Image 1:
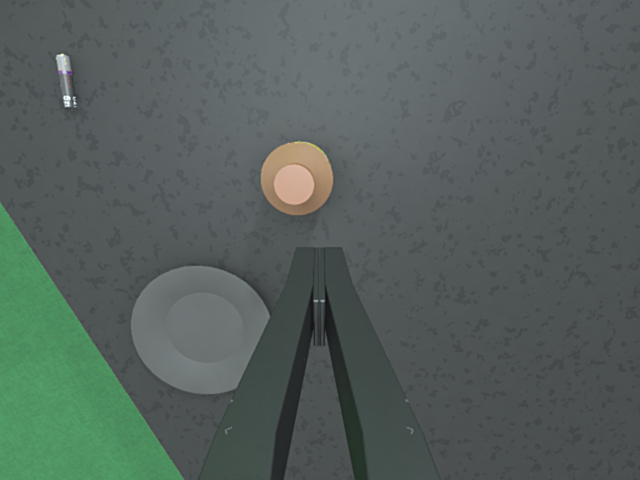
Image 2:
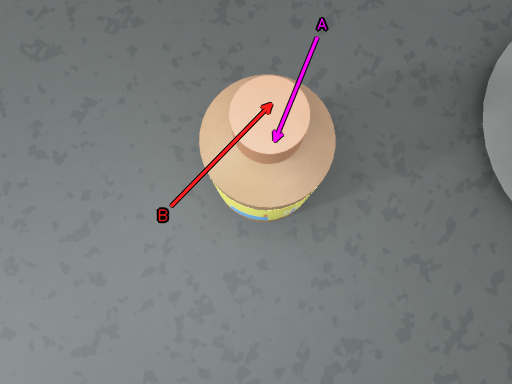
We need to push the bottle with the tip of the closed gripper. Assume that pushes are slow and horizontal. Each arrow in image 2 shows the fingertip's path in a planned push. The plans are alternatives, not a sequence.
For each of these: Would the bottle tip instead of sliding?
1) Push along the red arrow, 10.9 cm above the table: Yes
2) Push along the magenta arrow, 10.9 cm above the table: Yes
